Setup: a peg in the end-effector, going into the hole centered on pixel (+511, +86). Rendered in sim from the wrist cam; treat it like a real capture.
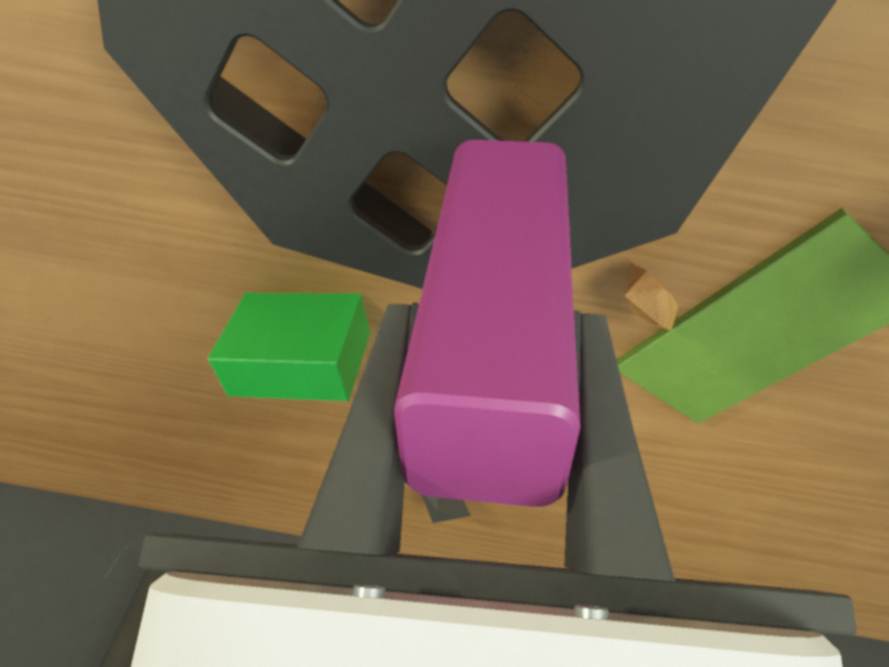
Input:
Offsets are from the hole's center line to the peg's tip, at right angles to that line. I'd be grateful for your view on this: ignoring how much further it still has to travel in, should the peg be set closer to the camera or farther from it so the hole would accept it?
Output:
closer
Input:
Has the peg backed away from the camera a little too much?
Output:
Yes
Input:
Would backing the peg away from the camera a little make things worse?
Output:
Yes
